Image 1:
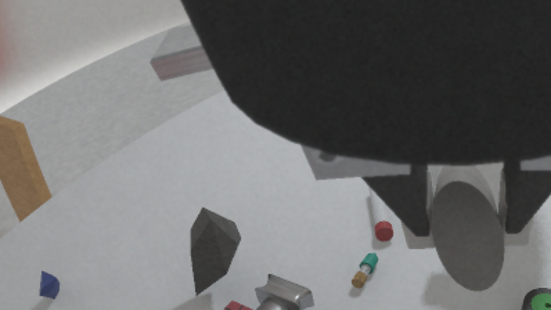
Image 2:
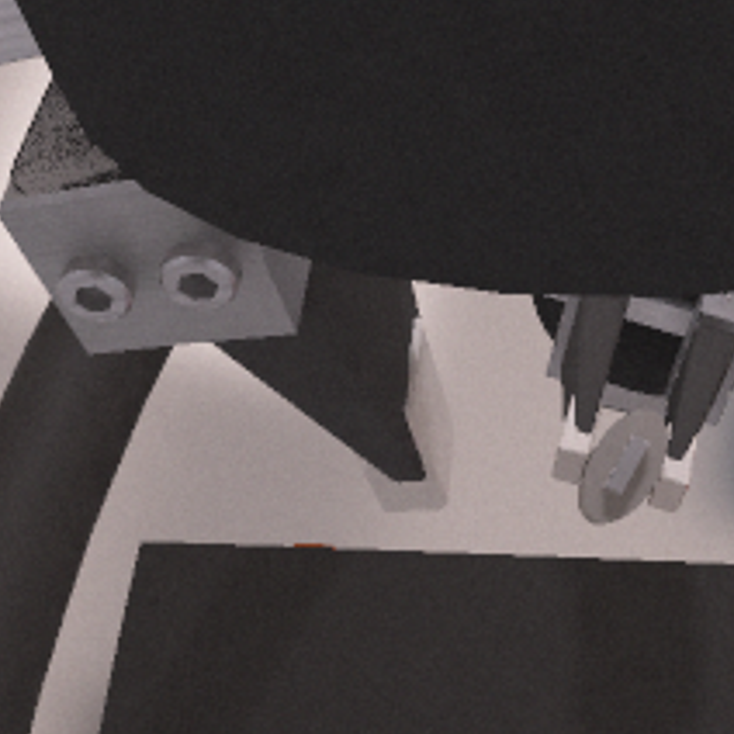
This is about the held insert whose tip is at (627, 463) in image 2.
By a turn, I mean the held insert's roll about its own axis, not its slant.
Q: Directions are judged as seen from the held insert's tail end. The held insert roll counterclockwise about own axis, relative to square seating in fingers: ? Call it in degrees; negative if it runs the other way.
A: 12
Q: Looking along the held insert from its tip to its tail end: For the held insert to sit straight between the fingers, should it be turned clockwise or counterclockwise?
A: Counterclockwise
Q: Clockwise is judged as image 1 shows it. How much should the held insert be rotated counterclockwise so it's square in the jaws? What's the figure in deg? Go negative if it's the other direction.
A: -12
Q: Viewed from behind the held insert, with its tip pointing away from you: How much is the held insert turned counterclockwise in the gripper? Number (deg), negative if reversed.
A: 12
